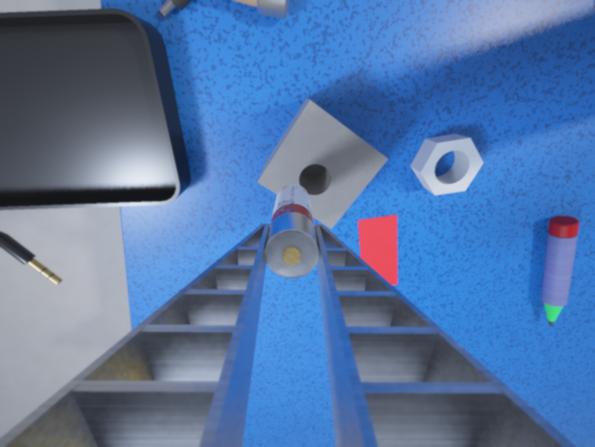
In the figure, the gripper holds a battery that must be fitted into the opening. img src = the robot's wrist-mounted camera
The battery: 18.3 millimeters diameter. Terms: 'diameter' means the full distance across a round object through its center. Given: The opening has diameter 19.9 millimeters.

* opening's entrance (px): [314, 180]
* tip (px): [293, 200]
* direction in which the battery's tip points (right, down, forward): [-0.01, -0.36, 0.93]
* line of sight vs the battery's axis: 16.2°
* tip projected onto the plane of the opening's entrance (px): [293, 186]

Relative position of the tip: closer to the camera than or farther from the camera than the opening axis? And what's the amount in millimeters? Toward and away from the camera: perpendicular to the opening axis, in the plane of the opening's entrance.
farther, 3 mm

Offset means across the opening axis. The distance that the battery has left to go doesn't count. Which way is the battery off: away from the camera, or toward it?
away

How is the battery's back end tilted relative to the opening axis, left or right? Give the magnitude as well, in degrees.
right, 0.4°

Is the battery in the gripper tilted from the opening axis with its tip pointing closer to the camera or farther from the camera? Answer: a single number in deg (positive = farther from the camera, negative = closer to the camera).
4.3

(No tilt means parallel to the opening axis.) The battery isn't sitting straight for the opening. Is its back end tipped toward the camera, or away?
Toward
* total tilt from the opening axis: 4.3°
